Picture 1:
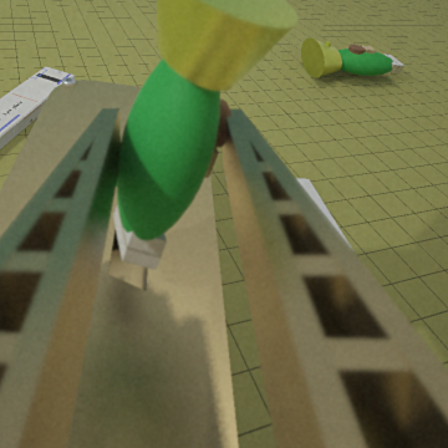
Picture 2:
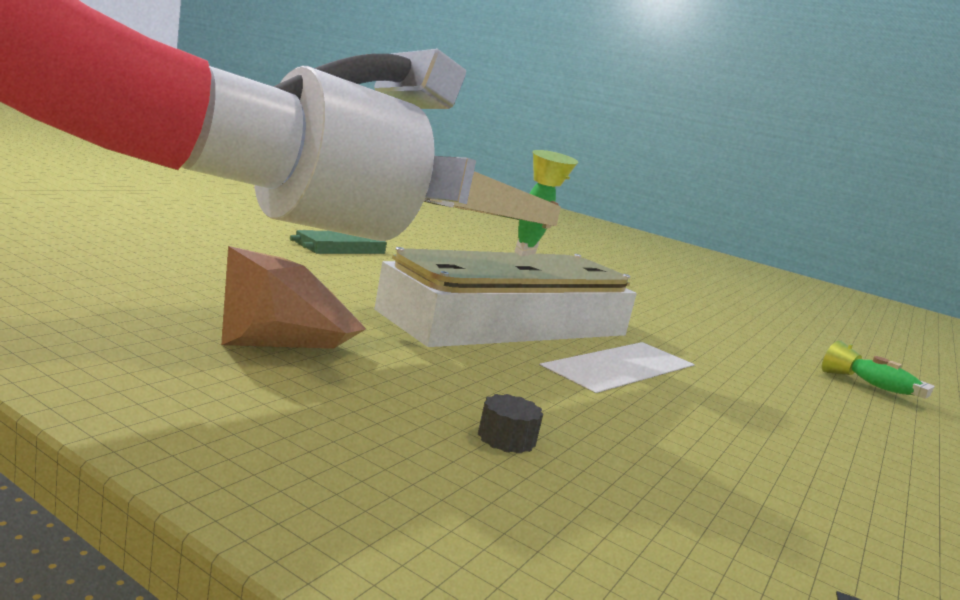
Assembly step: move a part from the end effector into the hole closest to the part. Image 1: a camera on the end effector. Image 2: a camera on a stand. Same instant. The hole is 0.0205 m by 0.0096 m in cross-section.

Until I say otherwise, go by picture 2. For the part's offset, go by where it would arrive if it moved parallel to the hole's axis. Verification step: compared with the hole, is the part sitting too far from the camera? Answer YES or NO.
NO
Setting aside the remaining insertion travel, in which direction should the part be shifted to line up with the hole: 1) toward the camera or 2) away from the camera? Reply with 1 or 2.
2
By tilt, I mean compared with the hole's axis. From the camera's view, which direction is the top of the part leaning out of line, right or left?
Right
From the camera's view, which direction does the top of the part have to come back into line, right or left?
Left
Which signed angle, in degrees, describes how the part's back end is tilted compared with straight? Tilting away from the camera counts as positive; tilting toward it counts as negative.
-6°
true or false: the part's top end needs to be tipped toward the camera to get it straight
false
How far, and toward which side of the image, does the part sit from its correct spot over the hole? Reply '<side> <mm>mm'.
left 4.2mm
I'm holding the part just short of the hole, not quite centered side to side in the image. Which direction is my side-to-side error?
Leftward.
